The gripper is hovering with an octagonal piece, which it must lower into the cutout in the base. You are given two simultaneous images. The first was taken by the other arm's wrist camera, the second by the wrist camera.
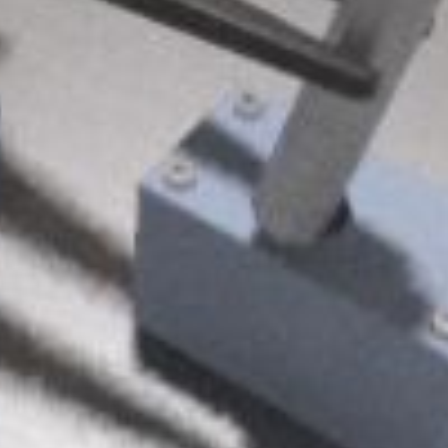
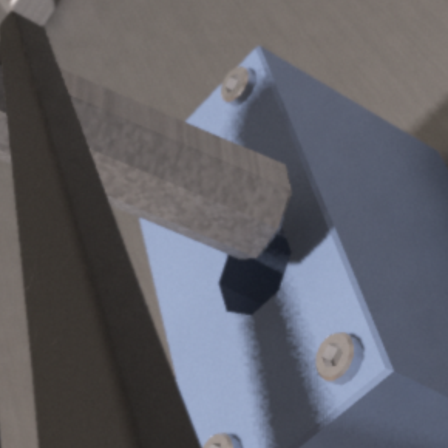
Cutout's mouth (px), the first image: x=313, y=207
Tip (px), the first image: x=287, y=216
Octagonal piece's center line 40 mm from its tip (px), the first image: x=368, y=47
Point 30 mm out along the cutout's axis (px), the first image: x=329, y=89
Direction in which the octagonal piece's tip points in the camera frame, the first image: [-0.34, 0.71, 0.61]
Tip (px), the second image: x=266, y=213
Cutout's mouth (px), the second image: x=253, y=268
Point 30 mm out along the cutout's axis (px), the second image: x=81, y=180
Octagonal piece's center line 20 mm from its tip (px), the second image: x=132, y=157
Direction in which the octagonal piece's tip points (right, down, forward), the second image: [0.91, 0.39, 0.12]
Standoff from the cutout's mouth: 5.6 mm
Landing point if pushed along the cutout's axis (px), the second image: x=296, y=230
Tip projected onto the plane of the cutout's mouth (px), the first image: x=285, y=237
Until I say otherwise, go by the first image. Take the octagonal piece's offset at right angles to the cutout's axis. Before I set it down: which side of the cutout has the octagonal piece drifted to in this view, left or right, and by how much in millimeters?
Left, 4.3 millimeters
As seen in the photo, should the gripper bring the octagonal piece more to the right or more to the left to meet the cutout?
It should bring it more to the right.
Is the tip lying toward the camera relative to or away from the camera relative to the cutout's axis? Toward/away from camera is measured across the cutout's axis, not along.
Toward
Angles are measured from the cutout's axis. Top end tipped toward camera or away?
away
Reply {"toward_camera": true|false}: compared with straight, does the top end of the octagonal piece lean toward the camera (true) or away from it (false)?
{"toward_camera": false}
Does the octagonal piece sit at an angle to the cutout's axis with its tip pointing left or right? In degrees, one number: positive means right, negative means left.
-13.6
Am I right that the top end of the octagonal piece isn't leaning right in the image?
No
